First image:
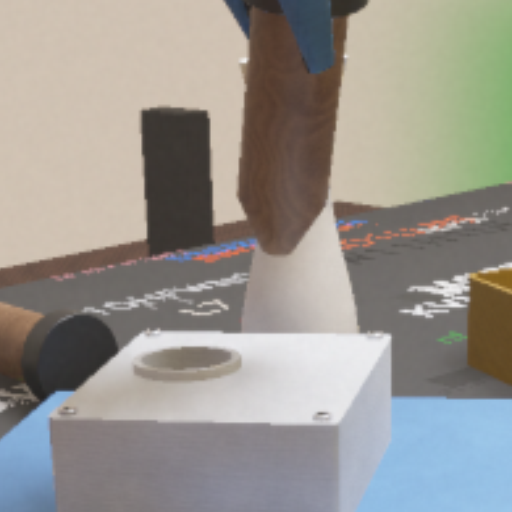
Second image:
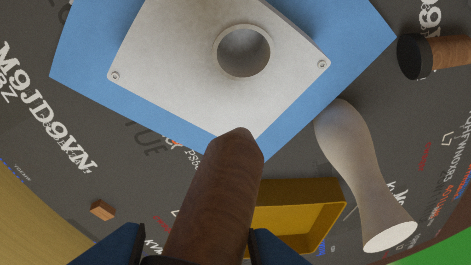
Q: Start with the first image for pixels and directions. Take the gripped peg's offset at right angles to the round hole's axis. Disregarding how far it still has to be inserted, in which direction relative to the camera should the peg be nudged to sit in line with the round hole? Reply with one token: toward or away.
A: toward
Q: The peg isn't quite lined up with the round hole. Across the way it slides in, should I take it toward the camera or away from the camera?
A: toward
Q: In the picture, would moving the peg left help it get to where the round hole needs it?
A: Yes
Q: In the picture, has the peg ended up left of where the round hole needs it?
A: No
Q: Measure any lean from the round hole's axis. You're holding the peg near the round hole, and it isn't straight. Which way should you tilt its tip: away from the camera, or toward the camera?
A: toward
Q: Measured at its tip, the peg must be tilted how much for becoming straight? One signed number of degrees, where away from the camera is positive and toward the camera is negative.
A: -15°
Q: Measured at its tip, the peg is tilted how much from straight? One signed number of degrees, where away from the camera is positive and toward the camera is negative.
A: +15°
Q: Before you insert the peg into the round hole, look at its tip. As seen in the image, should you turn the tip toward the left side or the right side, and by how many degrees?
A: The right side, 6 degrees
